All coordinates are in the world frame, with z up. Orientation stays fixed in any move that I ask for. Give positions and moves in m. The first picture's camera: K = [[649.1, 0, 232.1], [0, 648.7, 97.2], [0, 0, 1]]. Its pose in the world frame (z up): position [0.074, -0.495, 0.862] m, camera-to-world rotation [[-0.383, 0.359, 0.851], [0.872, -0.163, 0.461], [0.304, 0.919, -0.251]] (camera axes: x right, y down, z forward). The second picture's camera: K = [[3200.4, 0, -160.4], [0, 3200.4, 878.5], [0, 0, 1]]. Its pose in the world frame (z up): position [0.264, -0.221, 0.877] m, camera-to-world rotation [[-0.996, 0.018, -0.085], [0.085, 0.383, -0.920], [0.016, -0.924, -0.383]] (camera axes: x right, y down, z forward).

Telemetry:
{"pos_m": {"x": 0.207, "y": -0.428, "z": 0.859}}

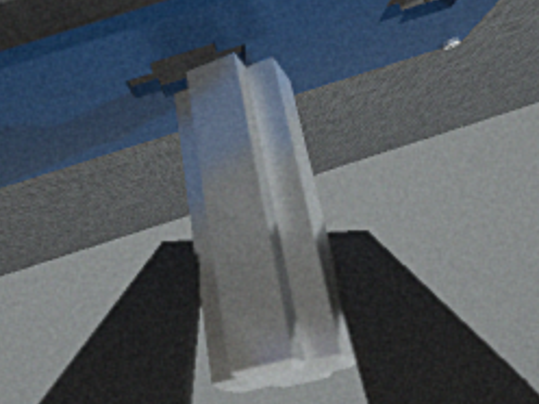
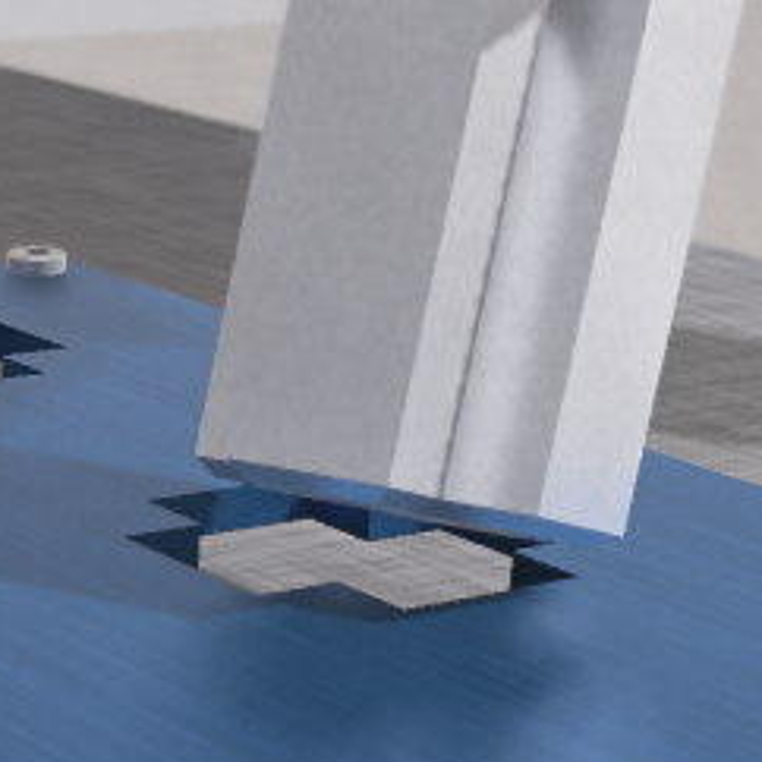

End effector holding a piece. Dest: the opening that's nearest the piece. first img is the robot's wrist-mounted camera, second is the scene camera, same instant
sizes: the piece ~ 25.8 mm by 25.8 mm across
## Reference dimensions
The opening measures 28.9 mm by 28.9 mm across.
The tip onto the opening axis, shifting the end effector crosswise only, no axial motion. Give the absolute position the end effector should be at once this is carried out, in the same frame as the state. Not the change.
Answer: {"x": 0.207, "y": -0.438, "z": 0.859}
